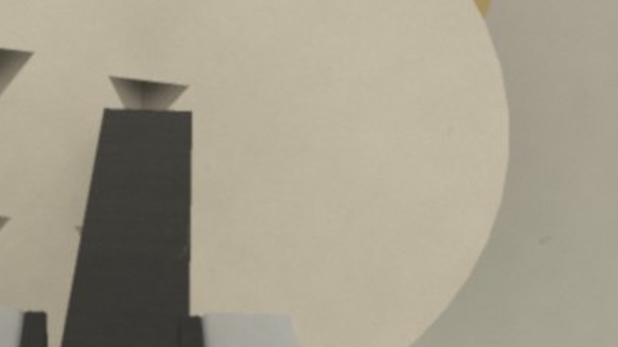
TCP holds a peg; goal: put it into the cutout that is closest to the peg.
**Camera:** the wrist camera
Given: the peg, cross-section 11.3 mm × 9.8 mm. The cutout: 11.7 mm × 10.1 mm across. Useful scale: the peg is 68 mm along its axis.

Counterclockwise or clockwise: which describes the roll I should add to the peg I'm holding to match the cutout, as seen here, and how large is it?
Clockwise, 8°.
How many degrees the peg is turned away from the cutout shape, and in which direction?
8° counterclockwise
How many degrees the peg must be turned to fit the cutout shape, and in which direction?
8° clockwise
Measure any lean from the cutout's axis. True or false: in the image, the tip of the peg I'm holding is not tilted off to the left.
True
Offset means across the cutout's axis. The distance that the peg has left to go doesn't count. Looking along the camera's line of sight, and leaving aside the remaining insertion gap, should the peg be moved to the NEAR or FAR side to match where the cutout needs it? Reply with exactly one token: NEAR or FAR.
FAR
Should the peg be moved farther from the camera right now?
Yes
